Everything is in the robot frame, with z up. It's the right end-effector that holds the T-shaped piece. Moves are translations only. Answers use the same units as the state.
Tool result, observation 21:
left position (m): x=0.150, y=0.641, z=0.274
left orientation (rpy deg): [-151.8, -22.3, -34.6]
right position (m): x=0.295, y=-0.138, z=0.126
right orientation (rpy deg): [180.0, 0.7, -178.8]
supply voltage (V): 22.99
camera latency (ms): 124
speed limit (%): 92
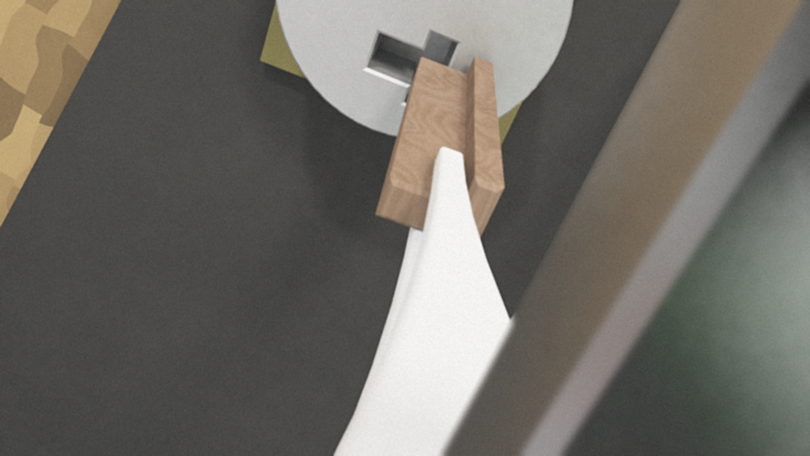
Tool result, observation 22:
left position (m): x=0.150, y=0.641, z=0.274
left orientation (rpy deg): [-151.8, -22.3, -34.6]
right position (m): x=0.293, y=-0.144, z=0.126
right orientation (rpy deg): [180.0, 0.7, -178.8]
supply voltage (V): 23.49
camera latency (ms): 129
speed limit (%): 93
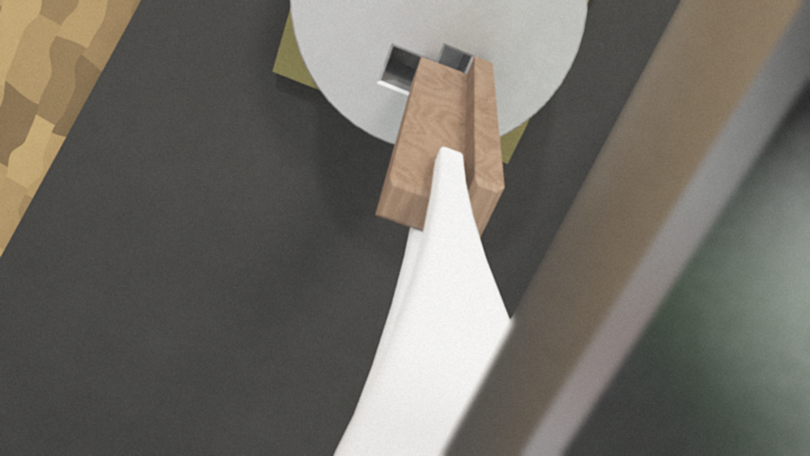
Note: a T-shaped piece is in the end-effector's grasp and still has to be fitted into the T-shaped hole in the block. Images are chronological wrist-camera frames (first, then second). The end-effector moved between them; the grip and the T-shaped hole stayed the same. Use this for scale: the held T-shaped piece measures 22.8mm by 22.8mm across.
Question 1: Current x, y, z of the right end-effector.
x=0.293, y=-0.144, z=0.126
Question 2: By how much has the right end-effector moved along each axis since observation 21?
x=-0.002, y=-0.006, z=0.000
